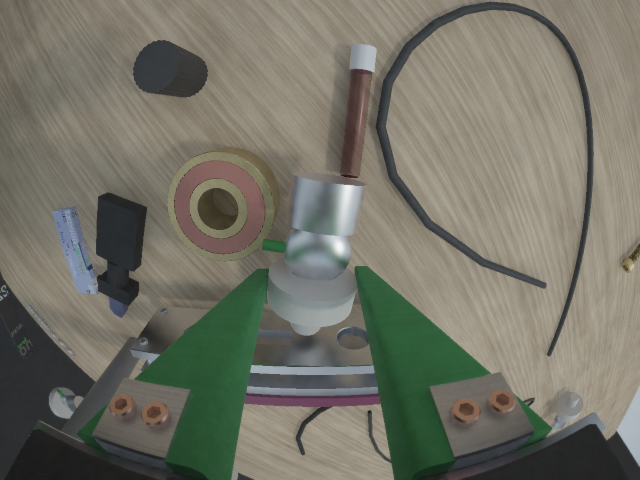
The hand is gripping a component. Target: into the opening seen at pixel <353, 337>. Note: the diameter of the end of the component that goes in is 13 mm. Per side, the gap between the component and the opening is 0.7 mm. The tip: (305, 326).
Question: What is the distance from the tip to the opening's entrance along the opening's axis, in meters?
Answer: 0.0049

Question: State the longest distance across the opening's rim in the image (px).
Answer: 33

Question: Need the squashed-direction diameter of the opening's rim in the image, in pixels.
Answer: 22

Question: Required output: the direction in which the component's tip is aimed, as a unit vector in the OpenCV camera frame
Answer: [-0.15, 0.91, 0.38]

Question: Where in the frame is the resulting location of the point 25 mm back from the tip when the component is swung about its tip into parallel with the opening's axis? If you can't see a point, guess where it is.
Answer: (304, 276)

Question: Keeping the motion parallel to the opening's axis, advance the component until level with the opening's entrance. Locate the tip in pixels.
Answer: (305, 335)

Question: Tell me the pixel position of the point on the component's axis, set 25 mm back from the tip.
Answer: (313, 277)

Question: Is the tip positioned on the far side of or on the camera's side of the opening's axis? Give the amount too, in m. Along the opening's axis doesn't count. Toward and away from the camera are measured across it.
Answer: 0.0003 m to the far side

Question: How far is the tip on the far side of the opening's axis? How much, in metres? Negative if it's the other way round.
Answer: 0.0003
